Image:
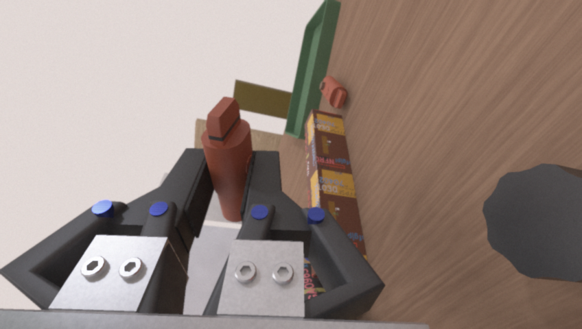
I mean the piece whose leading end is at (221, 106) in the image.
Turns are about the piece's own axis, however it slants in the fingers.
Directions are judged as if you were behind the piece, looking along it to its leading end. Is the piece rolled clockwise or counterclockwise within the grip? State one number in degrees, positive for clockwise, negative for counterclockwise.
-13

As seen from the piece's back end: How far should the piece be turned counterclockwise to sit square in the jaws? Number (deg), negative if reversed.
-13
